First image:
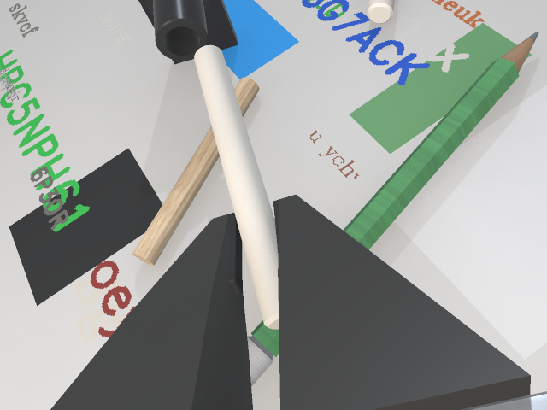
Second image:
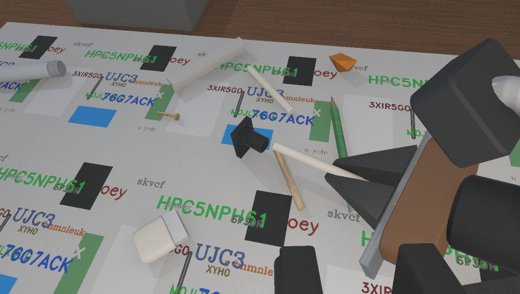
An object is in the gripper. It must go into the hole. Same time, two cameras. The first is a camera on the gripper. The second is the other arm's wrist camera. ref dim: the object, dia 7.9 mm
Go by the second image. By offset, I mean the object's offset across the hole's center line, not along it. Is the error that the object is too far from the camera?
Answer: Yes
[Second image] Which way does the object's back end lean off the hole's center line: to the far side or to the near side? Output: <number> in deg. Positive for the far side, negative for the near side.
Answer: 3
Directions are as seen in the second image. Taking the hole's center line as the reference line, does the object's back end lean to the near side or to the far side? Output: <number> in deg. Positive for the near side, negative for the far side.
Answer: -3
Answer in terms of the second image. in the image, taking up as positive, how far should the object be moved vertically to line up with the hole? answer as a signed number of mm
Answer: -4.0 mm
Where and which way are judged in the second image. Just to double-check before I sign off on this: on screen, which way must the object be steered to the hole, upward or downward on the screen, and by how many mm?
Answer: Downward, 4.0 mm
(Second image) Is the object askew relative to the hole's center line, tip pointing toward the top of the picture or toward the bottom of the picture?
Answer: down
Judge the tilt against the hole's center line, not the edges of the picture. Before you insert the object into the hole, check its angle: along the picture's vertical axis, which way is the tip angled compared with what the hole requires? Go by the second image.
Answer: Down
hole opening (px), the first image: (182, 41)
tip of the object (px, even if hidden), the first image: (208, 55)
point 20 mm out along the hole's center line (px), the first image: (187, 95)
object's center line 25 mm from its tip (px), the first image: (227, 122)
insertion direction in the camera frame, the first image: [-0.17, -0.85, 0.50]
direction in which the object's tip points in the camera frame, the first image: [-0.26, -0.82, 0.51]
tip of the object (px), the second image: (273, 145)
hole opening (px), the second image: (264, 145)
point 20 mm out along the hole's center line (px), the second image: (284, 156)
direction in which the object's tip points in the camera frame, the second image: [-0.87, -0.36, 0.34]
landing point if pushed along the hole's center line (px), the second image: (268, 142)
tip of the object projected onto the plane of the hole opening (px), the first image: (206, 43)
